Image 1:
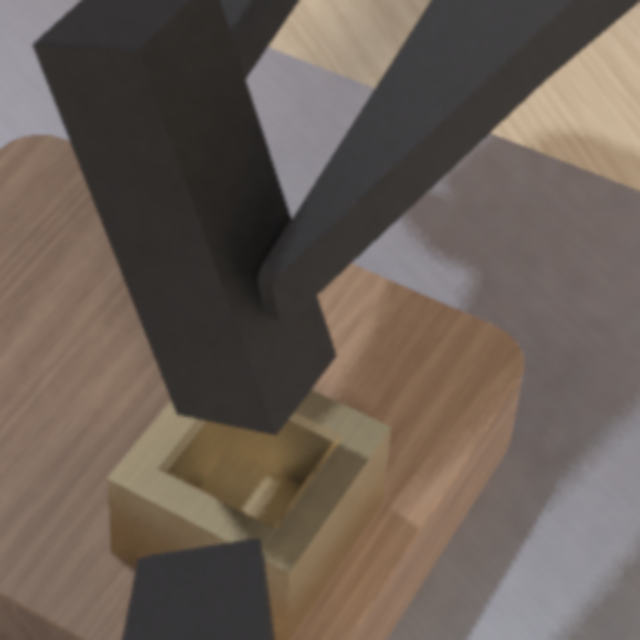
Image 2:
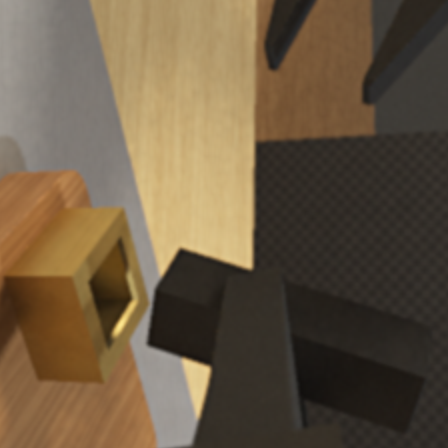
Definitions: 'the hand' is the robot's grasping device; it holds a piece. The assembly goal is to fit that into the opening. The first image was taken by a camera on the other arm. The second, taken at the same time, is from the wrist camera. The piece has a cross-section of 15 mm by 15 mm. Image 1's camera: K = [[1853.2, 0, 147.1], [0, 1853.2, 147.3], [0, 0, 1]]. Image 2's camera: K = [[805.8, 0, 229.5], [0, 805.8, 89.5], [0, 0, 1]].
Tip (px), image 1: [257, 387]
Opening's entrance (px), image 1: [251, 452]
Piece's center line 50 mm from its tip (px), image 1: [134, 43]
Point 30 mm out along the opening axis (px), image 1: [256, 290]
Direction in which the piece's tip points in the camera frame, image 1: [0.30, 0.82, 0.48]
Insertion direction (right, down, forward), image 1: [0.02, 0.74, 0.67]
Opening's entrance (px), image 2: [114, 291]
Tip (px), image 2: [162, 295]
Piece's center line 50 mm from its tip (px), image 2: [398, 372]
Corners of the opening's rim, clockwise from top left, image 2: [120, 240], [136, 299], [108, 345], [90, 282]
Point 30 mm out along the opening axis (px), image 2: [247, 292]
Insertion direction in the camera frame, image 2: [-0.95, 0.07, 0.32]
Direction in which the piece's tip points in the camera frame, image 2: [-0.95, -0.26, 0.19]
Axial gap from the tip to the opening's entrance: 11.6 mm
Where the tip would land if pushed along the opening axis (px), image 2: [112, 294]
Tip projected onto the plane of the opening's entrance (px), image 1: [255, 446]
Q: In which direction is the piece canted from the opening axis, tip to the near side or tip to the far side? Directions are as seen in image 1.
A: Near side
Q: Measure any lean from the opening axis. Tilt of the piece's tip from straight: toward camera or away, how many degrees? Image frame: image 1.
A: Toward, 11°
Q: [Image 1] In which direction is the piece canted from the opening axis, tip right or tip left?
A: Right
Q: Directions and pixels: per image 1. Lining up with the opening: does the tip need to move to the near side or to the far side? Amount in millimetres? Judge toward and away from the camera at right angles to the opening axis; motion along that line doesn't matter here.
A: Near side, 0.9 mm
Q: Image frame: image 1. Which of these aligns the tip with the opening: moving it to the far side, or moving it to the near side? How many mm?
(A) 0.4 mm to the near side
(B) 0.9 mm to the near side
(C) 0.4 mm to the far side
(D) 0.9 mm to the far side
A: B
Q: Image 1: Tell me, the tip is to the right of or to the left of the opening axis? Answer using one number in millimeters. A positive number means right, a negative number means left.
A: +0.5
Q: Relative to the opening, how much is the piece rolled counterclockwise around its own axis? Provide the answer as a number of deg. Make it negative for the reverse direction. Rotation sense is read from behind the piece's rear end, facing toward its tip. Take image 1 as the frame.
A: 0
